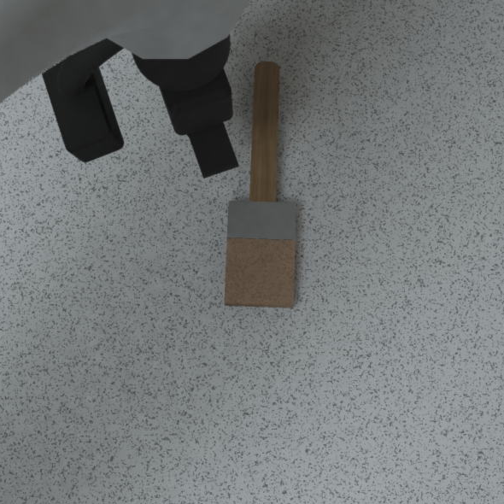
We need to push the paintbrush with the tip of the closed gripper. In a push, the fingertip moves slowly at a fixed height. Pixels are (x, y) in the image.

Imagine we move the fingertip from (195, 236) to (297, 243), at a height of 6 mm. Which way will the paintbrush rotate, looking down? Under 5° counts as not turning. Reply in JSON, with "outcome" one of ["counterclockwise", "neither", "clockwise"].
{"outcome": "counterclockwise"}

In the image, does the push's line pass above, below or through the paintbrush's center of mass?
Below it

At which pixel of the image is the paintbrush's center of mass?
(262, 206)

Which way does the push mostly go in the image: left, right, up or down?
right
